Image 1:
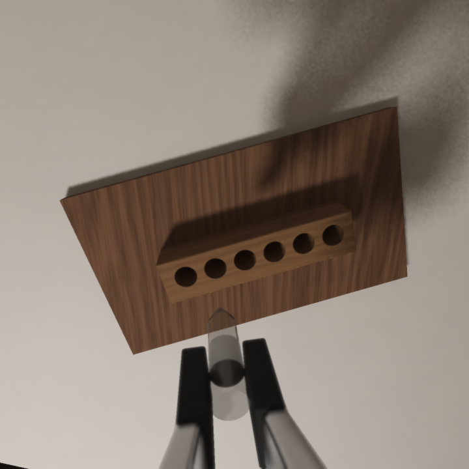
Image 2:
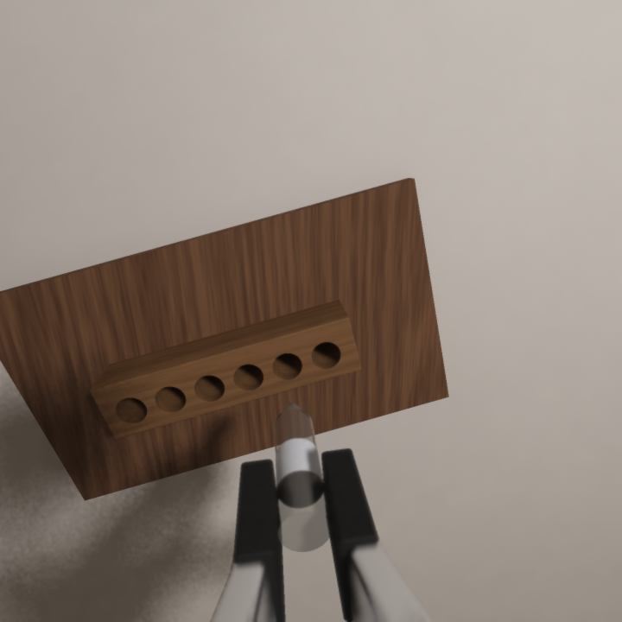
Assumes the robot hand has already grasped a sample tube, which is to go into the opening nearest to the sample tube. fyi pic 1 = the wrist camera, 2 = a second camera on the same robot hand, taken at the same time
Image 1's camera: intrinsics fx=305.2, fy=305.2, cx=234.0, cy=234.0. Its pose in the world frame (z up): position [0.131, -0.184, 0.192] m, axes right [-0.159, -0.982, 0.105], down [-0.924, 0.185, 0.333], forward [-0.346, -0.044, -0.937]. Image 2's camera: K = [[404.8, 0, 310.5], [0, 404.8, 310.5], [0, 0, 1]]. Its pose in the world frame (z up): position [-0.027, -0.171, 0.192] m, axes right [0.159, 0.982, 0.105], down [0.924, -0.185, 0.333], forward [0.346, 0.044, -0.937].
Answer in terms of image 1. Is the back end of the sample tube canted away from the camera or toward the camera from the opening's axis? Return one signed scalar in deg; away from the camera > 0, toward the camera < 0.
0

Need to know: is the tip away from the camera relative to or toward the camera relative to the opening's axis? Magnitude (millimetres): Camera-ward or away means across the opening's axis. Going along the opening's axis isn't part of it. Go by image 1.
4 mm away
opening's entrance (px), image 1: [215, 268]
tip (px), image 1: [220, 309]
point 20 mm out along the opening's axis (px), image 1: [217, 285]
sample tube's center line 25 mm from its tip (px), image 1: [224, 346]
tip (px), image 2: [291, 406]
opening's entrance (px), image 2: [287, 366]
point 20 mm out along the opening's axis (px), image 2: [290, 390]
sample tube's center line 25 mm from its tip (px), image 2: [296, 453]
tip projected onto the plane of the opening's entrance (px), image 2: [286, 359]
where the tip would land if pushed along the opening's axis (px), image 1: [216, 274]
